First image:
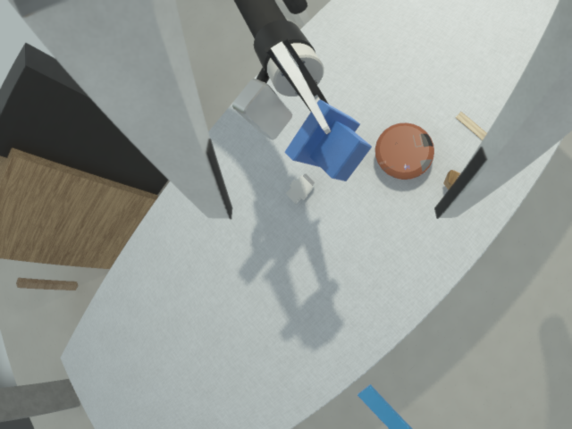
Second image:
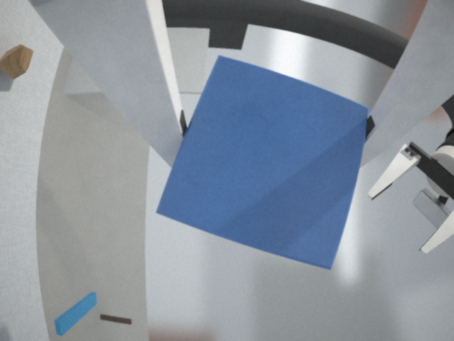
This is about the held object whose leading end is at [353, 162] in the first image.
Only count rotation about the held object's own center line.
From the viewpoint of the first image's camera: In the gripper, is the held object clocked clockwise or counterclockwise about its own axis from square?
Counterclockwise
